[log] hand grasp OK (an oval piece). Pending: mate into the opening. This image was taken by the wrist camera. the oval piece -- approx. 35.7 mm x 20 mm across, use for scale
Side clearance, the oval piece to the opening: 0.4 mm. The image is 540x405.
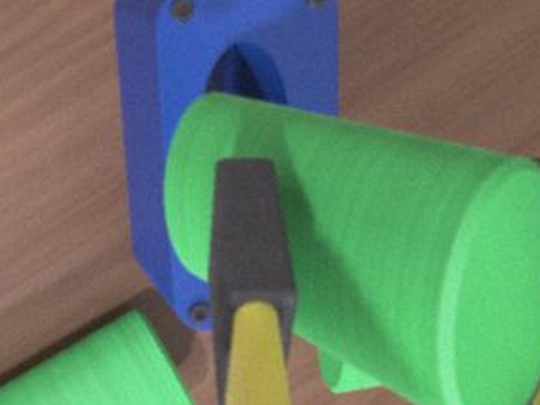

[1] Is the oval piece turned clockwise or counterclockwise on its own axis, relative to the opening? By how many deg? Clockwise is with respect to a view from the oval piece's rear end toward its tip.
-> 5° clockwise
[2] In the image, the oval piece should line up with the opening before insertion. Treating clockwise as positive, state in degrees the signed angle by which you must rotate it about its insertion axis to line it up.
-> -5°
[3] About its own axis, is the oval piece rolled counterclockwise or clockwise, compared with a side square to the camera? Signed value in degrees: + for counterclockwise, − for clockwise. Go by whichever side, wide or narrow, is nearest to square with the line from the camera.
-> 25
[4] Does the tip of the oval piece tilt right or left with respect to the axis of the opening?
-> left
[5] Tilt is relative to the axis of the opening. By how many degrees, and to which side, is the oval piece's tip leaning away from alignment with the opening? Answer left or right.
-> 10 degrees, left
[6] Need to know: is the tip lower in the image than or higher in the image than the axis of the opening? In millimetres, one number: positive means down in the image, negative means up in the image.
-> 5
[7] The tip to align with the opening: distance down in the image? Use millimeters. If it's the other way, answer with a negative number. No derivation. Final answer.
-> -5
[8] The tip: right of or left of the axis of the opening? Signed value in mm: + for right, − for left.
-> -18
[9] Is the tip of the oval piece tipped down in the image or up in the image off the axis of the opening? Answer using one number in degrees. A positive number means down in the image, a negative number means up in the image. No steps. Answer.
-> 3
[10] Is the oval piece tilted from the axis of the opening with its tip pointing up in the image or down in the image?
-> down
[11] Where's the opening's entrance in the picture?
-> [245, 124]
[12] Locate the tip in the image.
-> [208, 186]
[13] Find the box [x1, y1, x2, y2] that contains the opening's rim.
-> [201, 41, 288, 203]
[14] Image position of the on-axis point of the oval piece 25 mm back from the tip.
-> [284, 216]
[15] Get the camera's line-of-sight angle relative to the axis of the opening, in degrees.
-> 25
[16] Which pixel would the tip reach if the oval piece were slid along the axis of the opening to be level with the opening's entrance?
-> [165, 152]
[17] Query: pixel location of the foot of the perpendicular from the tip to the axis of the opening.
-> [299, 153]
